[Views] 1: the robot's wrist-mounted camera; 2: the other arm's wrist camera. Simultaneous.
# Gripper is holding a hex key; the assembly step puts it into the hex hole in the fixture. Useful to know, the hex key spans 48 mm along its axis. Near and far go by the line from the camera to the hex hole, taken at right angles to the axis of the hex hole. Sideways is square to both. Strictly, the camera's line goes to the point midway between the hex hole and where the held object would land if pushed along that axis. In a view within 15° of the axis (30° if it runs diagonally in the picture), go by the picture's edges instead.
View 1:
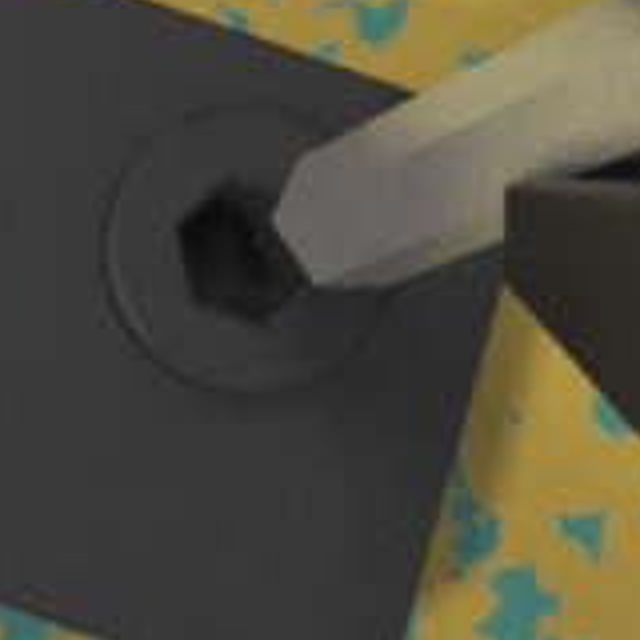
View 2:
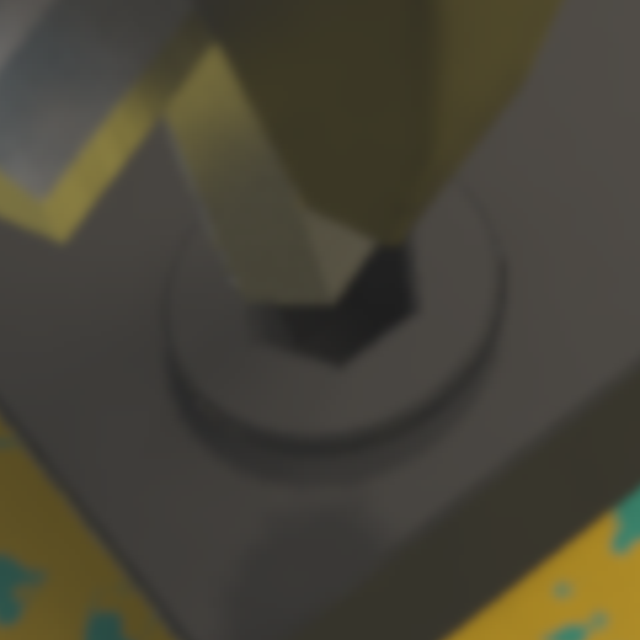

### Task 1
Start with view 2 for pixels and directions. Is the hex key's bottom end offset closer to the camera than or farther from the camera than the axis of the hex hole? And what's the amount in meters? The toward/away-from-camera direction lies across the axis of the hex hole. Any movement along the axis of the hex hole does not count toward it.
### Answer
0.0017 m closer
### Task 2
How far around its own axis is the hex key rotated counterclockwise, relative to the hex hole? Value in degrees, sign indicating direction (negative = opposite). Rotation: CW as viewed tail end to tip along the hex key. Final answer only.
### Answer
19.2
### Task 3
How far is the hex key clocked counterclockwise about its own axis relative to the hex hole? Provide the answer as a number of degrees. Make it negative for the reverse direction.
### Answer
19.2
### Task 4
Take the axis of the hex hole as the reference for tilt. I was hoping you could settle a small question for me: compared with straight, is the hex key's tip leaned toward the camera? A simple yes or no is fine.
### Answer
No
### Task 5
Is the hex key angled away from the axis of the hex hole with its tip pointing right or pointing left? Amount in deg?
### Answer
2.4° left
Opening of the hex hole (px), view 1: (251, 251)
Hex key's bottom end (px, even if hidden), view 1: (337, 224)
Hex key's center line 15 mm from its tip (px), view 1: (469, 163)
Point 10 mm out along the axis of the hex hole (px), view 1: (319, 242)
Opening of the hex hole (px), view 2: (331, 285)
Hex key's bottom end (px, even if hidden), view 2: (295, 235)
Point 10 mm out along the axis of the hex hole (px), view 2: (292, 205)
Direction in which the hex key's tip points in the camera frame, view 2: [-0.12, 0.40, 0.91]
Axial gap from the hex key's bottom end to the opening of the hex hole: 0.0097 m
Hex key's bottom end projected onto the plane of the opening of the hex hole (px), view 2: (333, 312)
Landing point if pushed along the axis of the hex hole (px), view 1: (270, 234)
